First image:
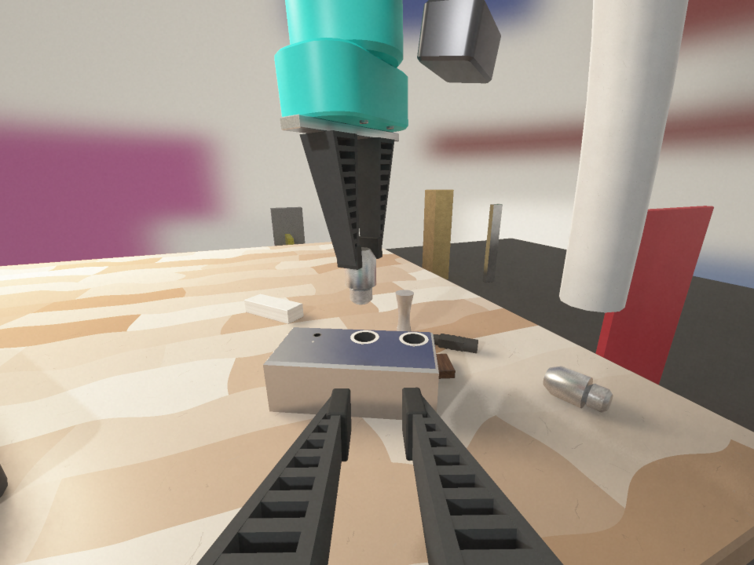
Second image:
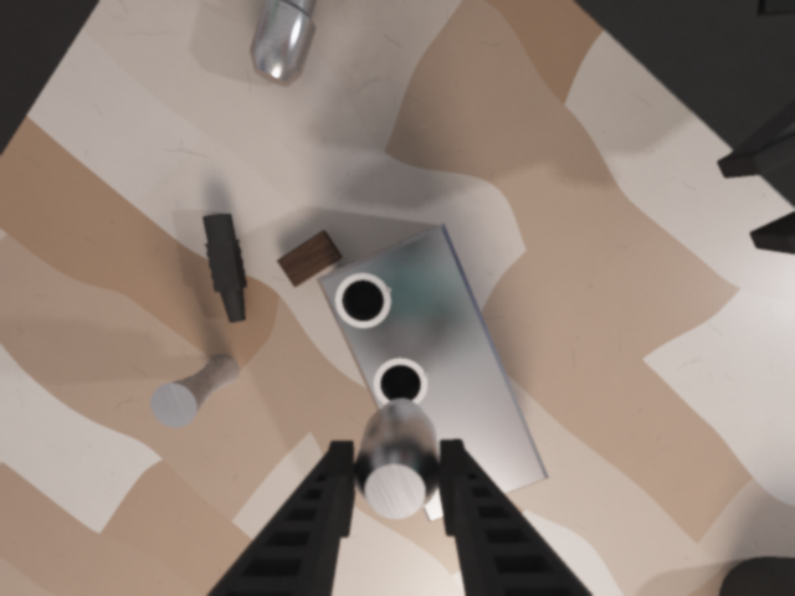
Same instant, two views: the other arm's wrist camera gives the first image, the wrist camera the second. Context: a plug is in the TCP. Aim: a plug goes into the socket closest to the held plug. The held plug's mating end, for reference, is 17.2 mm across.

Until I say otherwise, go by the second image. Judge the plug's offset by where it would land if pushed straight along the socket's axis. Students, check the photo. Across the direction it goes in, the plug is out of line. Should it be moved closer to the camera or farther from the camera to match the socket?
Closer
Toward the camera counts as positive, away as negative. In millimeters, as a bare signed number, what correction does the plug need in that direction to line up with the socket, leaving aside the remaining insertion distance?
1.3
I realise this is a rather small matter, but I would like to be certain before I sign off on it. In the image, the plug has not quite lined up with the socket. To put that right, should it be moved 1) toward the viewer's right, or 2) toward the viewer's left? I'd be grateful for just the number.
2
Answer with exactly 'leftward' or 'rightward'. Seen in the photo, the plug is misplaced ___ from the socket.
rightward
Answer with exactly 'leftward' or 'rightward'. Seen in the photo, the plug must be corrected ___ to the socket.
leftward
